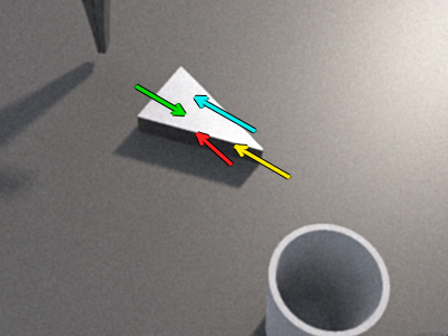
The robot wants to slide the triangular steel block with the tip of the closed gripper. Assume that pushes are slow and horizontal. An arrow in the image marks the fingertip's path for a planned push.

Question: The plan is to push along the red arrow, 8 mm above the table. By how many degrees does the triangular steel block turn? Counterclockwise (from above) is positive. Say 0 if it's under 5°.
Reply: 11
